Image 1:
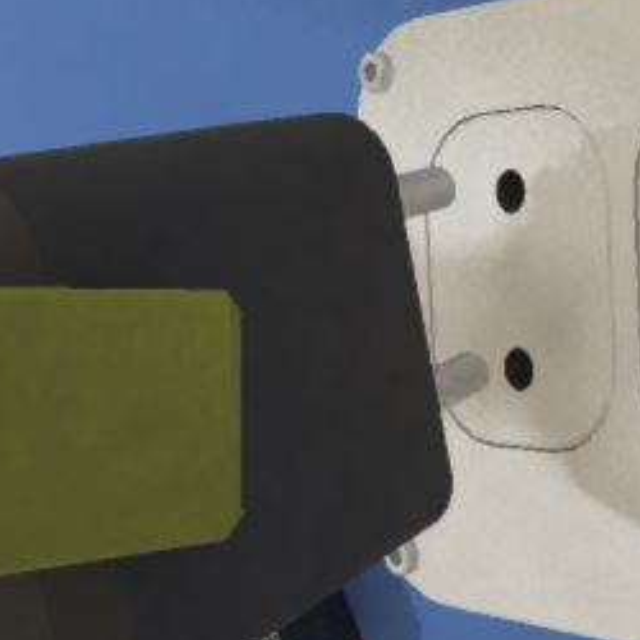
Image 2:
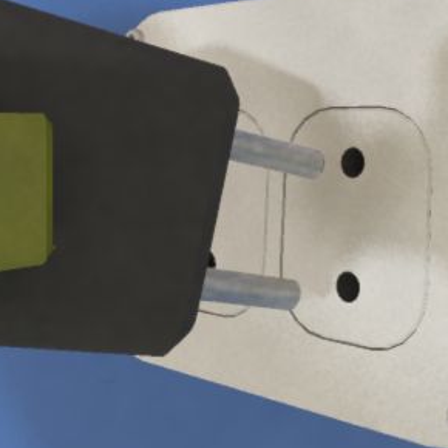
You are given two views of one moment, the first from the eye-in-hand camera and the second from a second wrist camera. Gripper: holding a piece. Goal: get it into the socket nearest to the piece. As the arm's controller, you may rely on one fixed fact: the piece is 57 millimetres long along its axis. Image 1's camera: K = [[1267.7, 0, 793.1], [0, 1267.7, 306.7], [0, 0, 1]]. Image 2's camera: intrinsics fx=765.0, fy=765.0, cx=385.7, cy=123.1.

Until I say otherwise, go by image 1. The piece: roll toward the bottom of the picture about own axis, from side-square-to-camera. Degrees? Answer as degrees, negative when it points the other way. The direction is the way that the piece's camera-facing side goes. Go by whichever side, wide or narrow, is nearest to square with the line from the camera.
+15
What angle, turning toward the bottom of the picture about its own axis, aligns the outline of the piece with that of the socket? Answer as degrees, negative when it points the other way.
0
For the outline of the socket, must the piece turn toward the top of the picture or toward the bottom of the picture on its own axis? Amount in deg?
0°
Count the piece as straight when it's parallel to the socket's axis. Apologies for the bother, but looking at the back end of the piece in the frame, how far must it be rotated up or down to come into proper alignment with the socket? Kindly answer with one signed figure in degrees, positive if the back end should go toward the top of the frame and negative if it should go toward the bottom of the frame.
+11°
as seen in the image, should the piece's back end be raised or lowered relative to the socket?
it should be raised.
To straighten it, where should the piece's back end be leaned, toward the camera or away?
It should be leaned away from the camera.
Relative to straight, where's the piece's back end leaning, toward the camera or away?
It's leaning toward the camera.
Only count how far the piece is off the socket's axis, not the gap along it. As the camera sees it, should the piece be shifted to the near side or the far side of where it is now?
the far side
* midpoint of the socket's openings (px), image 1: [514, 280]
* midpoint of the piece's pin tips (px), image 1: [457, 280]
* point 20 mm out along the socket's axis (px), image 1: [351, 290]
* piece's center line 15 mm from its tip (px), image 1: [363, 316]
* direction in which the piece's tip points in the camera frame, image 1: [0.32, -0.24, 0.92]
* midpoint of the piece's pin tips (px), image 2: [306, 229]
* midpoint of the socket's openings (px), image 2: [350, 224]
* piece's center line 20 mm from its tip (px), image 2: [177, 205]
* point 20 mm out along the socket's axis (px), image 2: [254, 231]
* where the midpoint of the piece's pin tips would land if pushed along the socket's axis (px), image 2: [344, 226]
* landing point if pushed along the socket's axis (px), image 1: [521, 276]
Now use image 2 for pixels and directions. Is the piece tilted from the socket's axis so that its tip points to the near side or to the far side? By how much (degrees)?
16° to the near side
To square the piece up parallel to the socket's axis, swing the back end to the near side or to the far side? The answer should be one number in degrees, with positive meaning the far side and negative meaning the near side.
-16
